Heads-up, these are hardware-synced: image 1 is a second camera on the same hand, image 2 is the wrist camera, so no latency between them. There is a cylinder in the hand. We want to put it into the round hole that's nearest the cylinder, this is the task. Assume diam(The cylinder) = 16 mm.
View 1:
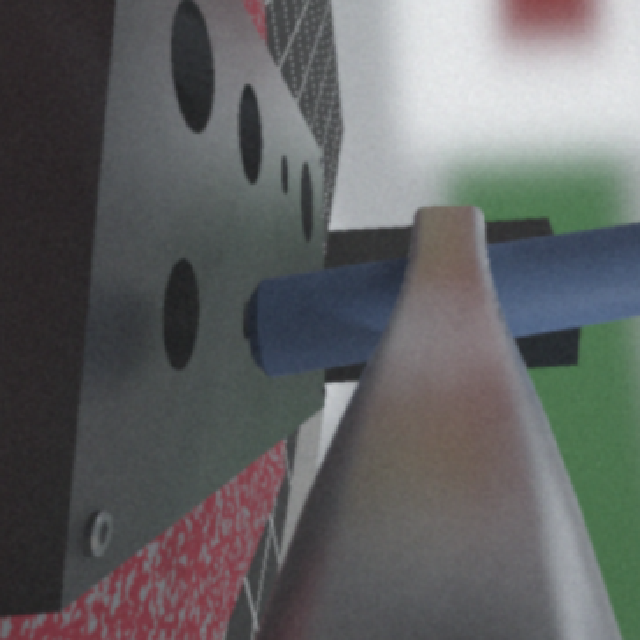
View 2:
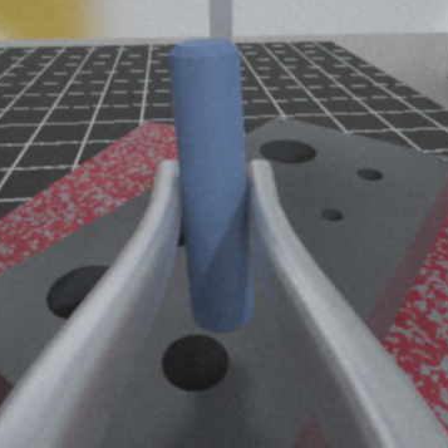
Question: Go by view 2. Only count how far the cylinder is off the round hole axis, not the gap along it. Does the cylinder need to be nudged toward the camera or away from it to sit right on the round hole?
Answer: Toward it

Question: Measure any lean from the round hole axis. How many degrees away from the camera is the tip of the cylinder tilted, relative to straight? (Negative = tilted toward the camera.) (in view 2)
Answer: -3°

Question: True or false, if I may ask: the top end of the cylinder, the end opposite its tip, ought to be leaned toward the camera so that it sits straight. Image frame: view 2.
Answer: True

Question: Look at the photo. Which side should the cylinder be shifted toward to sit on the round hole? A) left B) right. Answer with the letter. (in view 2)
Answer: A

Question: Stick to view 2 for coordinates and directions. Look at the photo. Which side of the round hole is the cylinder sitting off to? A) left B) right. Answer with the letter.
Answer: B

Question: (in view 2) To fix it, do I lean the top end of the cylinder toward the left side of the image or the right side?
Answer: Right side
